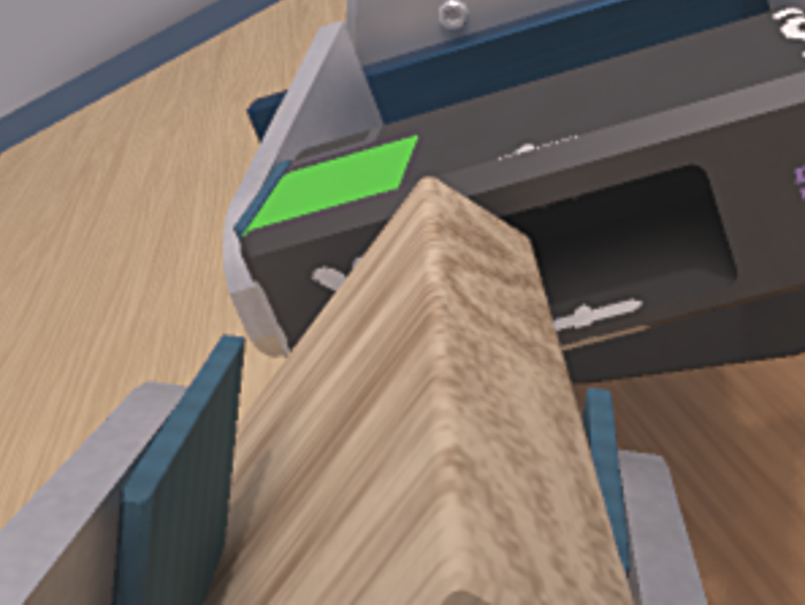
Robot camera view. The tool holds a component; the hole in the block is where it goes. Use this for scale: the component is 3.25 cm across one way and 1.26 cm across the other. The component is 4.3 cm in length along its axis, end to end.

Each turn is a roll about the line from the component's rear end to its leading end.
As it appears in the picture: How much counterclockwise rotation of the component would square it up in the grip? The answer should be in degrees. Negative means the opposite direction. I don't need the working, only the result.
29

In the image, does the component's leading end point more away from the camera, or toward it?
Away

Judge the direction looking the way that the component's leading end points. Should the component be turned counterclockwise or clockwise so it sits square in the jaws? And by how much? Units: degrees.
Counterclockwise, 29 deg

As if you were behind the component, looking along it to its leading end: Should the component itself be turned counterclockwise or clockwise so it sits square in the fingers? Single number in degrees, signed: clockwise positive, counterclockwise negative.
-29

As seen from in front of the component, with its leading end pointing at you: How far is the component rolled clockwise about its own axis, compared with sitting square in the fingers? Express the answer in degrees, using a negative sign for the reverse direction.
-29
